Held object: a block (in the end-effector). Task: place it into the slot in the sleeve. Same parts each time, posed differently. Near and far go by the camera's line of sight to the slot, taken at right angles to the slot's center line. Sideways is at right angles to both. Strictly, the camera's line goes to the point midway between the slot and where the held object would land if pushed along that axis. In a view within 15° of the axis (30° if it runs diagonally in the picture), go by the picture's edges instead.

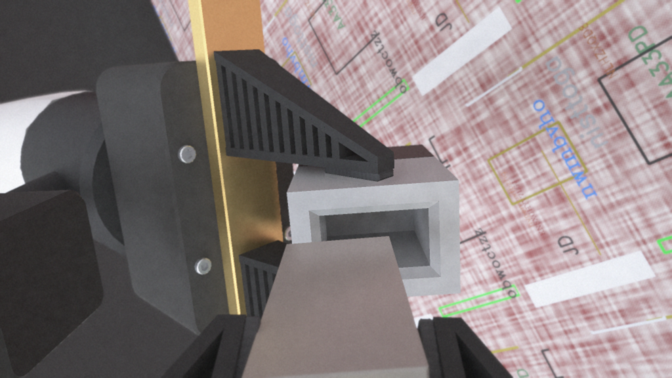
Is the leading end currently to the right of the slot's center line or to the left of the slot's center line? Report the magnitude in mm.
8 mm left
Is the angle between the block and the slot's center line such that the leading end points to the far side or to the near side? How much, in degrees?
2 deg to the far side
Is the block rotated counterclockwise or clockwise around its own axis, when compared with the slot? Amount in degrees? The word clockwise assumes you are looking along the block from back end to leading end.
1 deg counterclockwise
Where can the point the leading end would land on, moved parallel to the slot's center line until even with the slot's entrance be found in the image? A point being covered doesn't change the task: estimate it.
(339, 244)

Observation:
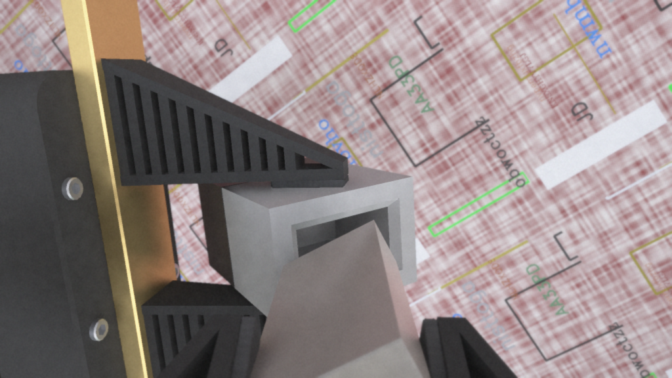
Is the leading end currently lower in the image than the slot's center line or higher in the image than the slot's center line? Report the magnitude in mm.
4 mm lower
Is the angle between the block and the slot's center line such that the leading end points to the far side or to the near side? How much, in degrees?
28 deg to the far side
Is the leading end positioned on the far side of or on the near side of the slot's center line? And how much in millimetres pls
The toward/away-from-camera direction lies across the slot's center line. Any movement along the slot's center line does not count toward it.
7 mm to the near side
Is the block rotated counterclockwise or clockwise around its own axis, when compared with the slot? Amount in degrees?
24 deg counterclockwise
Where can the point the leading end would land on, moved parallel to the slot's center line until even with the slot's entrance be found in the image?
(322, 253)

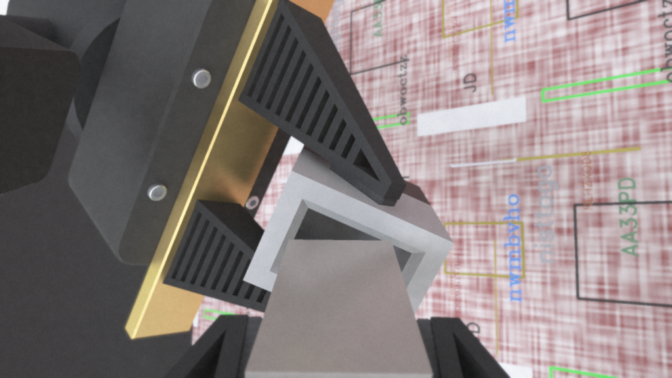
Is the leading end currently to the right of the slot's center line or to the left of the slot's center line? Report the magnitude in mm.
1 mm left
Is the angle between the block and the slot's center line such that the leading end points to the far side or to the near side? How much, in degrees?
2 deg to the far side
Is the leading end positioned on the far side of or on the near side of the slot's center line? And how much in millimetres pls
2 mm to the near side
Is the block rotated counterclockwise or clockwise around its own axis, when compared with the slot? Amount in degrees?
24 deg counterclockwise
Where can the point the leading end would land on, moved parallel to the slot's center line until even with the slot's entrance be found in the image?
(340, 253)

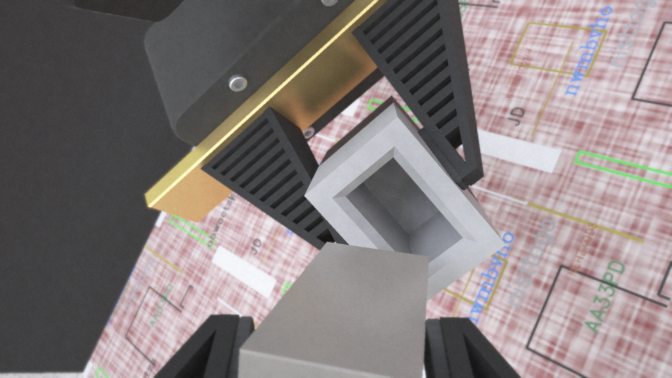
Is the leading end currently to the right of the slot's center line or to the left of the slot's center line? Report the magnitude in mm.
7 mm left
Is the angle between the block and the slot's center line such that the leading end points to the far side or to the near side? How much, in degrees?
7 deg to the far side
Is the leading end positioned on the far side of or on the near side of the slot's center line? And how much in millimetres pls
6 mm to the far side
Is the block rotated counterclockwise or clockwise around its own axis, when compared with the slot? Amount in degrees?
44 deg counterclockwise
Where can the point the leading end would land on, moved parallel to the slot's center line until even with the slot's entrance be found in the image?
(375, 248)

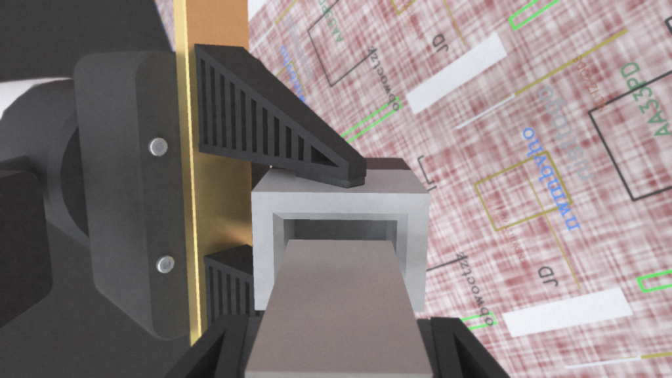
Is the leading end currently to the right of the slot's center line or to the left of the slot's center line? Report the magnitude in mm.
0 mm
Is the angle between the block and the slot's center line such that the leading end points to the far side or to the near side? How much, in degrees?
0 deg
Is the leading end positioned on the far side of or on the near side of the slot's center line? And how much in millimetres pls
0 mm
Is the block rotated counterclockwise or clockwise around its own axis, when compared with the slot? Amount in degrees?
0 deg
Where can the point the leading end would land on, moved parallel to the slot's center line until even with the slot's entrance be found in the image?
(340, 253)

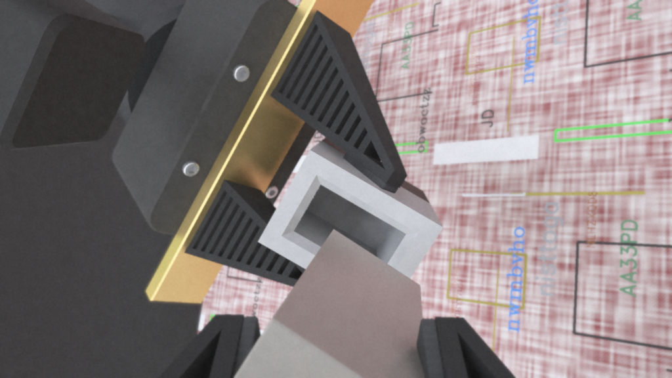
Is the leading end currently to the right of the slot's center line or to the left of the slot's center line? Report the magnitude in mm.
4 mm right
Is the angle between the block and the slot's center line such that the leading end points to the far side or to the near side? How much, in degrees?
2 deg to the far side
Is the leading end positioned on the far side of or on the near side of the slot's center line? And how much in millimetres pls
2 mm to the far side
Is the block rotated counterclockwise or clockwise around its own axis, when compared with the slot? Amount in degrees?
2 deg clockwise
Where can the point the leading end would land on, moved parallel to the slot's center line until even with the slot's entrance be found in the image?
(365, 245)

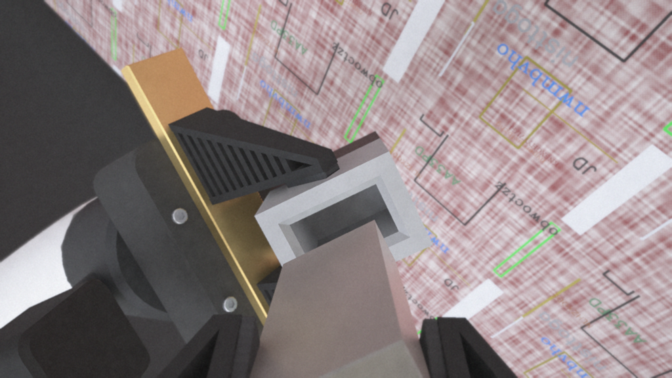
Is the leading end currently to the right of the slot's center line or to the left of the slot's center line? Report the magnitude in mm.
1 mm left
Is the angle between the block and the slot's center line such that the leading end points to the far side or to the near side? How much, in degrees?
0 deg
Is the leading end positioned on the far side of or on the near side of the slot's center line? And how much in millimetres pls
1 mm to the near side
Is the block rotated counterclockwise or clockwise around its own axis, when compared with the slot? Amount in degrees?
1 deg counterclockwise
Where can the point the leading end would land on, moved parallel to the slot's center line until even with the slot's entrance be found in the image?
(339, 226)

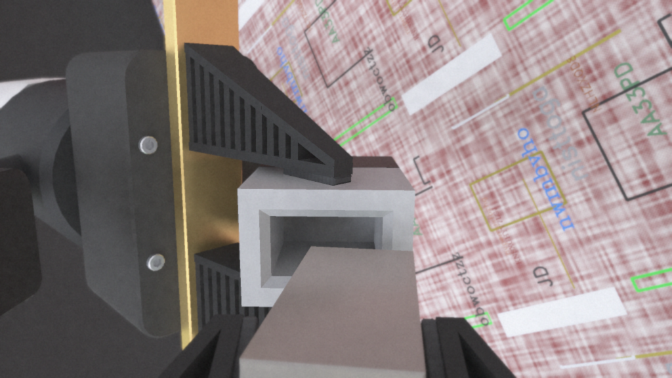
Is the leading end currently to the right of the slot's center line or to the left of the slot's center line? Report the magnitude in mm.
7 mm right
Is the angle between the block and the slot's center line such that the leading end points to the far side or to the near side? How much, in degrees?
3 deg to the far side
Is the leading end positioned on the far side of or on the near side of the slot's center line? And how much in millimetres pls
2 mm to the far side
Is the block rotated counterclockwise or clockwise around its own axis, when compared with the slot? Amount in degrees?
0 deg
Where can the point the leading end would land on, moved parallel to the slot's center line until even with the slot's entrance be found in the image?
(359, 260)
